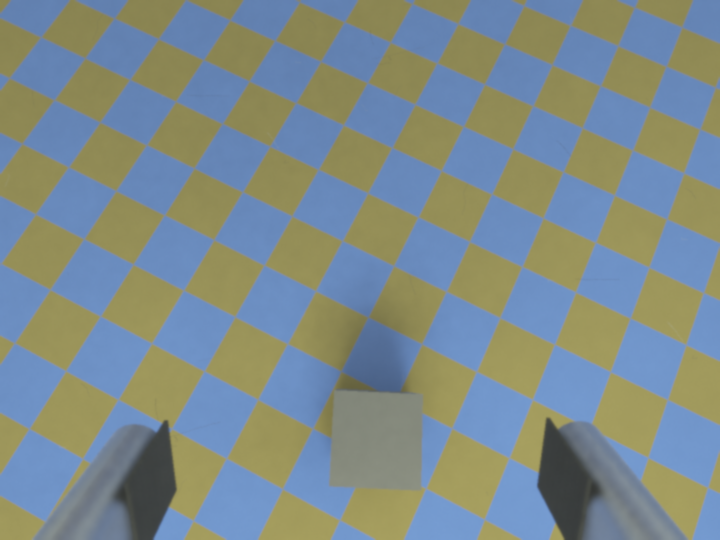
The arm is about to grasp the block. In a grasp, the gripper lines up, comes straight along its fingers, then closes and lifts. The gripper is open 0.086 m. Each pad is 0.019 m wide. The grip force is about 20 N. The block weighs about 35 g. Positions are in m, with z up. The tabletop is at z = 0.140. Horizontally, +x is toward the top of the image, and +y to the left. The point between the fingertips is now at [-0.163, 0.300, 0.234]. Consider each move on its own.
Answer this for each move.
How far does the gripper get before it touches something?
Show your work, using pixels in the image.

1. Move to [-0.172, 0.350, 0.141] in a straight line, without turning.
Path of the gripper's tip: [358, 454] to [235, 443]
Height above the table: 0.094 m to 0.001 m
After 0.055 m, a finger hits the block at [409, 470].
Answer: About 0.055 m

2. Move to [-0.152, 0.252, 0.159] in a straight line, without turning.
Path of the gripper's tip: [358, 454] to [476, 395]
Height above the table: 0.094 m to 0.019 m
After 0.065 m, a finger hits the block at [331, 443].
Answer: About 0.065 m

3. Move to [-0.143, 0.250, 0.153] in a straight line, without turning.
Path of the gripper's tip: [358, 454] to [476, 371]
Height above the table: 0.094 m to 0.013 m
After 0.069 m, a finger hits the block at [332, 428].
Answer: About 0.069 m
